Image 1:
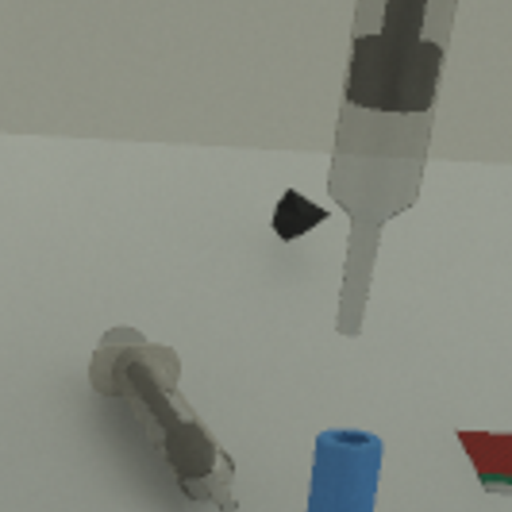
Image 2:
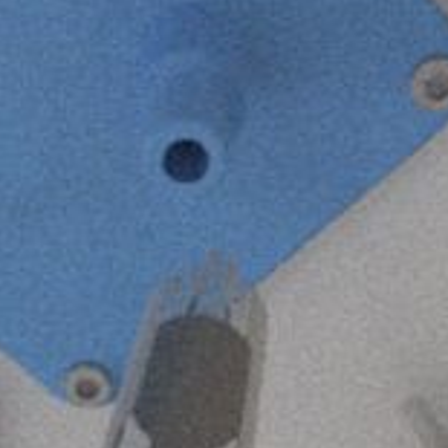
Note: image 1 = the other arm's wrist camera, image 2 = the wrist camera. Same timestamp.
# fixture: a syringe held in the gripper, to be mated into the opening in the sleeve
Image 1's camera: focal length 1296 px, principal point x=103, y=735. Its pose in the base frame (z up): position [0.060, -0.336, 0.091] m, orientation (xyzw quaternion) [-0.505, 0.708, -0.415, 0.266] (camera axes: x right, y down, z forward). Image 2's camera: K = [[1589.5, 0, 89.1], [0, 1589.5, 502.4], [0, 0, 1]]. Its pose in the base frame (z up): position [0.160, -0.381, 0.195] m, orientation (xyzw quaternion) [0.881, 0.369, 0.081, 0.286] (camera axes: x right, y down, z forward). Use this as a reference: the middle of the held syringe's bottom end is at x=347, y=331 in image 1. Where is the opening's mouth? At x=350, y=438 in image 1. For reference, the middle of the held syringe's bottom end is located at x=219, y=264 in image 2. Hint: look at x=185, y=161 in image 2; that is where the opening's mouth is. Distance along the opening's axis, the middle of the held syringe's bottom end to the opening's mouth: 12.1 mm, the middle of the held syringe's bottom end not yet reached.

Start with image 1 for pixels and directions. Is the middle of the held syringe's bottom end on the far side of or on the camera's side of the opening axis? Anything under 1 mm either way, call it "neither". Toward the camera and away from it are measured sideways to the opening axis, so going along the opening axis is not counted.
Far side

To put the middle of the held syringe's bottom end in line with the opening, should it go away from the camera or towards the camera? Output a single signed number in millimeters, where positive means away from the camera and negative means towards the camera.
-6.5

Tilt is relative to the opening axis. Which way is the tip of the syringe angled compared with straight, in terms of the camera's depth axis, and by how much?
Away from the camera, 8°

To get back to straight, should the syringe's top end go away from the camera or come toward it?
Away

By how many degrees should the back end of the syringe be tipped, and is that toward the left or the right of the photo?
2°, toward the left.

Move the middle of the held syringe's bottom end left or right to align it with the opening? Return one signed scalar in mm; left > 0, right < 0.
-2.3

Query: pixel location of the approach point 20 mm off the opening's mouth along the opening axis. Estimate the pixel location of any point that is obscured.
x=372, y=281

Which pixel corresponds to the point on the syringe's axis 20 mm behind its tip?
x=375, y=173

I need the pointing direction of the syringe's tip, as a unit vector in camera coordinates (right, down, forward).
[-0.05, 0.77, 0.63]

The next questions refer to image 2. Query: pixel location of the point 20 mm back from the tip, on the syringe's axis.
x=204, y=335

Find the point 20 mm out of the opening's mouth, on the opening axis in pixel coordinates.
x=182, y=244

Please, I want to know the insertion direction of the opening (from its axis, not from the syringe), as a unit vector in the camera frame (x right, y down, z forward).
[0.07, -0.56, 0.82]

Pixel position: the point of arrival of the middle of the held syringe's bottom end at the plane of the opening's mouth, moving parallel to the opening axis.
x=219, y=214

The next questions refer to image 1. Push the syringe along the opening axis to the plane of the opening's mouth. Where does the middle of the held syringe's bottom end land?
x=335, y=421

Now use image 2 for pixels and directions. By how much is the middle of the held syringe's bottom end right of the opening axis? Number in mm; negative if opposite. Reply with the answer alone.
3.7

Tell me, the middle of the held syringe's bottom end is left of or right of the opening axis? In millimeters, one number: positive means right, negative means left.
3.7
